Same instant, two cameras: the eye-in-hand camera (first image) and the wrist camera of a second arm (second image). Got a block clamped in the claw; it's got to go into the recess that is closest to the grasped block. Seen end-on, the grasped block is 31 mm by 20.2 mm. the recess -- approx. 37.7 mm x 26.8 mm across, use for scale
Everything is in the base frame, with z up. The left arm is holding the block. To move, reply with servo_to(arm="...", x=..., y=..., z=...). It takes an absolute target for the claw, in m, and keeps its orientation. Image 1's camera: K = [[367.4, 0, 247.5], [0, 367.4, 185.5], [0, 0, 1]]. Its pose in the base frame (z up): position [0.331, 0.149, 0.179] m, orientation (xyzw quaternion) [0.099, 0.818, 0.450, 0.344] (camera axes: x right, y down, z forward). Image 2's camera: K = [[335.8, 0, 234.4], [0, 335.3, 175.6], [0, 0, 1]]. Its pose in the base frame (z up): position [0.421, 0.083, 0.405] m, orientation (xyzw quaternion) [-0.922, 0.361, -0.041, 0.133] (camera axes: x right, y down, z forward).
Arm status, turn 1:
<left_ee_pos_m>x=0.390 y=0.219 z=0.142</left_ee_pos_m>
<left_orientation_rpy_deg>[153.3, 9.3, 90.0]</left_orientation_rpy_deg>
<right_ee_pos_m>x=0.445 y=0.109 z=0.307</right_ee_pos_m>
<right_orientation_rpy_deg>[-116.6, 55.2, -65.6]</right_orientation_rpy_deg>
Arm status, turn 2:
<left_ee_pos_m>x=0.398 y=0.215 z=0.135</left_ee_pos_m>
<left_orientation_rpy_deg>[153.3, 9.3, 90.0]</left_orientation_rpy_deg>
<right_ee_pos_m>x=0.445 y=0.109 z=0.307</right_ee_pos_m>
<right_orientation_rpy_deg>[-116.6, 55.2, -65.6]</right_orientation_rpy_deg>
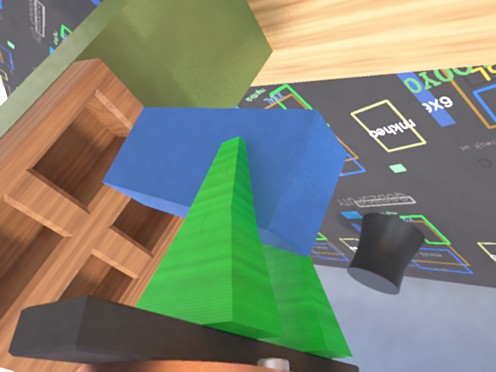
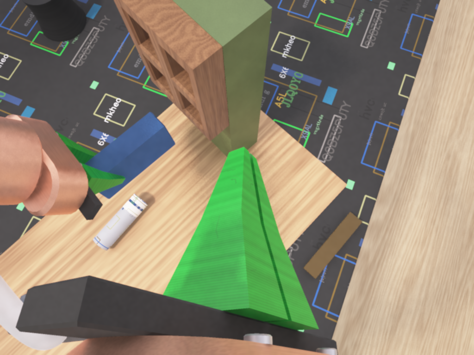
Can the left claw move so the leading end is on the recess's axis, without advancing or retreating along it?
servo_to(arm="left", x=0.398, y=0.210, z=0.140)
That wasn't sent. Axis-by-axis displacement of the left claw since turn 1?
x=0.008 y=-0.004 z=-0.007
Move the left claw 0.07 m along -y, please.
servo_to(arm="left", x=0.398, y=0.145, z=0.135)
